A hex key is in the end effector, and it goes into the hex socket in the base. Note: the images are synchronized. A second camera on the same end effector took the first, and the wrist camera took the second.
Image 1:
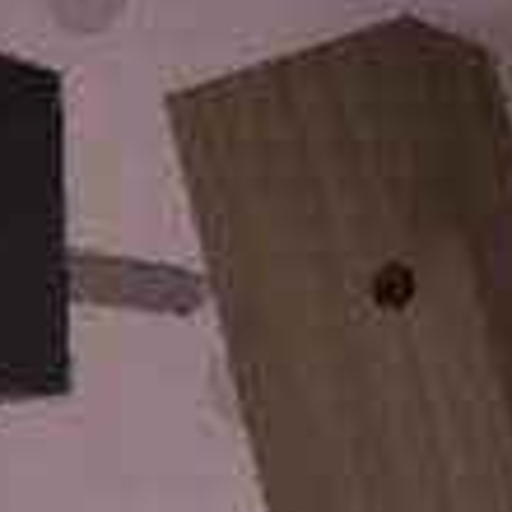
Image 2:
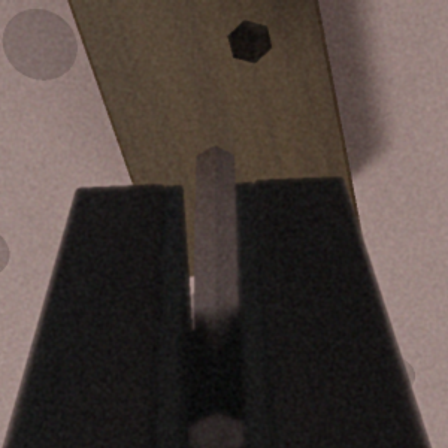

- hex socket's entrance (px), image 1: (392, 286)
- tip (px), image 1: (189, 292)
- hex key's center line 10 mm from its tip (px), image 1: (87, 278)
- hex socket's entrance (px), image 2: (249, 42)
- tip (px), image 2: (215, 163)
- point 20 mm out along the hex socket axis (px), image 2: (257, 138)
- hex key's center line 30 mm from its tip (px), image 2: (217, 381)
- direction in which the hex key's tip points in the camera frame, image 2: [0.00, -0.69, 0.73]
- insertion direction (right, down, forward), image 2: [0.00, -0.69, 0.73]
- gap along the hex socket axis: 20.2 mm
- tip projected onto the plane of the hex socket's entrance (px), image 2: (214, 64)
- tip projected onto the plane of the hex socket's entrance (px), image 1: (353, 315)
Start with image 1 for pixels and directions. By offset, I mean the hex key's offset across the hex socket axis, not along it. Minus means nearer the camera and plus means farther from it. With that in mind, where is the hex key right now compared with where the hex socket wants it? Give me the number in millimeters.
+3.2 mm
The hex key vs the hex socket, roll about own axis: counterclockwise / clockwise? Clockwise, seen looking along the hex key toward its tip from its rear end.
clockwise
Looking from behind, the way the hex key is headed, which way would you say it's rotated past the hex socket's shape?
Clockwise.
